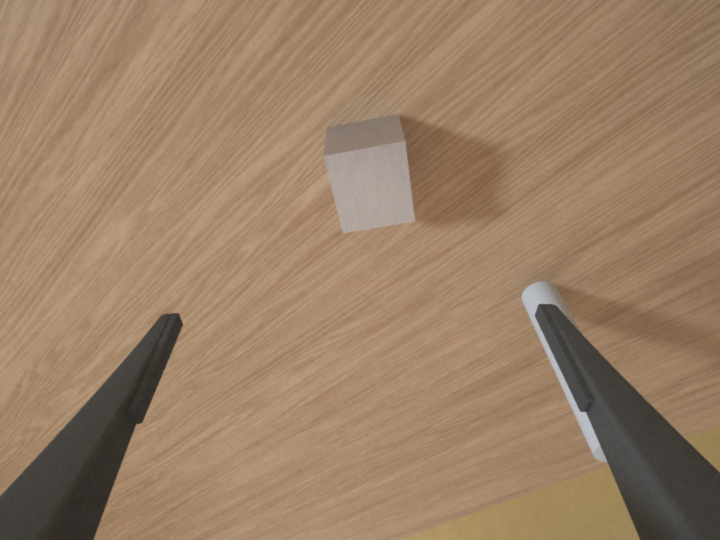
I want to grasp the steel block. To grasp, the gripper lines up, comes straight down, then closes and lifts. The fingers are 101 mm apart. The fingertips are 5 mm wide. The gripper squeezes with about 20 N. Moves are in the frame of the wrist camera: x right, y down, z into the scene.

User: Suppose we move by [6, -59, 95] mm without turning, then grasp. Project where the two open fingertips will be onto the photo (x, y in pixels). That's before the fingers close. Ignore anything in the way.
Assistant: [272, 180] and [470, 175]

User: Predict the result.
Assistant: It's held firmly, and lifts cleanly.
